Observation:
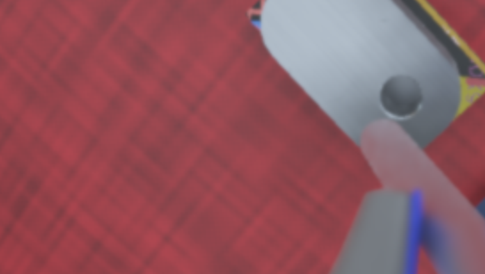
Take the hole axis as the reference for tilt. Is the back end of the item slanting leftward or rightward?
It slants rightward.
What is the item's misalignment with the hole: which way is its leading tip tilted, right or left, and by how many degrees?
Left, 14 degrees
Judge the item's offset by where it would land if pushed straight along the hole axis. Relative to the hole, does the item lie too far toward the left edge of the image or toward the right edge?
It lies too far toward the left edge.
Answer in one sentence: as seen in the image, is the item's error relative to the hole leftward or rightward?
Its error is leftward.
